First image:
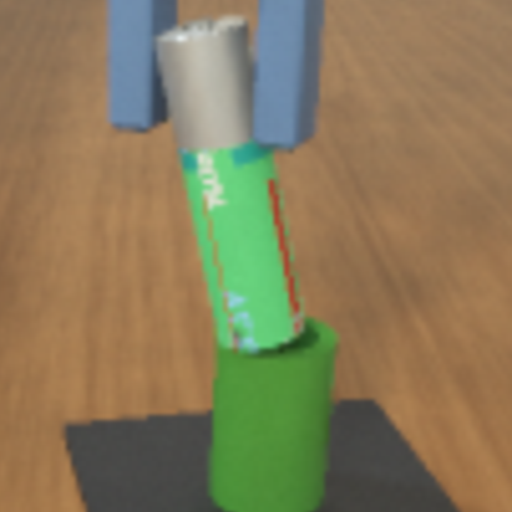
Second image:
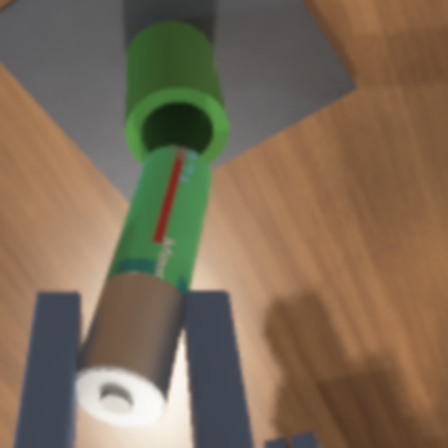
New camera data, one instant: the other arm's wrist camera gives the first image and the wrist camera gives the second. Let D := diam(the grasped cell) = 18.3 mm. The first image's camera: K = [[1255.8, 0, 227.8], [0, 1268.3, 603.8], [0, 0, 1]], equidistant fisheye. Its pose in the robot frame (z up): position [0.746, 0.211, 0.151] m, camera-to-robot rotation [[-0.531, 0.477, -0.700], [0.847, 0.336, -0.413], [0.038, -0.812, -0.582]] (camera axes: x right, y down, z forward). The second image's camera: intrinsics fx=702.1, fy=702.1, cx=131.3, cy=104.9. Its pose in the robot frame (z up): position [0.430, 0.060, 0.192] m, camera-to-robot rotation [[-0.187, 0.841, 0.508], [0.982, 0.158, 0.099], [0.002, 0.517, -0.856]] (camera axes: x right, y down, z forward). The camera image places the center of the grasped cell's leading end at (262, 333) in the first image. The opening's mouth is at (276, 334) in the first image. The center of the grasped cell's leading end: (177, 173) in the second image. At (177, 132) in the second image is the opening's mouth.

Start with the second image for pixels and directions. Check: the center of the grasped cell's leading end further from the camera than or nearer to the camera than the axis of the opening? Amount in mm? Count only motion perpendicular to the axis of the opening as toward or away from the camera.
9.9 mm further

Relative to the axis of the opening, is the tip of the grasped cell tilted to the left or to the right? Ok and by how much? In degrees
13.3° right

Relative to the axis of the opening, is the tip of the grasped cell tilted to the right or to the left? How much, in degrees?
13.3° right

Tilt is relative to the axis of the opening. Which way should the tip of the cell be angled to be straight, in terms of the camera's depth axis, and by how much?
Away from the camera, 2.2°

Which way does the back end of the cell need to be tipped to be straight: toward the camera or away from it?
The back end needs to be tipped toward the camera.

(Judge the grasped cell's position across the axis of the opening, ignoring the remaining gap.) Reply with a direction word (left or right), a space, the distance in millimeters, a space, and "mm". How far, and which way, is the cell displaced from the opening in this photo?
left 1.0 mm

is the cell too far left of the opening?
yes
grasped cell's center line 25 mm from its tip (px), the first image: (239, 220)
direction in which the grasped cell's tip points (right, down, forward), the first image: [0.19, 0.81, 0.55]
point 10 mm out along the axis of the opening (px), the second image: (179, 155)
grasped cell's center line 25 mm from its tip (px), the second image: (158, 243)
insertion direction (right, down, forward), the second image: [0.00, -0.52, 0.86]
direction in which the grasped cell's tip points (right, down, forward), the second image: [0.22, -0.56, 0.80]
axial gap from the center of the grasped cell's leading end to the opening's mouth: 4.1 mm
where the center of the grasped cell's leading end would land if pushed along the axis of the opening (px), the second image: (176, 164)
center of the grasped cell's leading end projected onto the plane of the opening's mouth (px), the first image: (261, 351)

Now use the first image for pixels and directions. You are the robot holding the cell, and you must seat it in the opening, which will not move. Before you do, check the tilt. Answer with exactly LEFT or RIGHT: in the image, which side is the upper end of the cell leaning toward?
LEFT
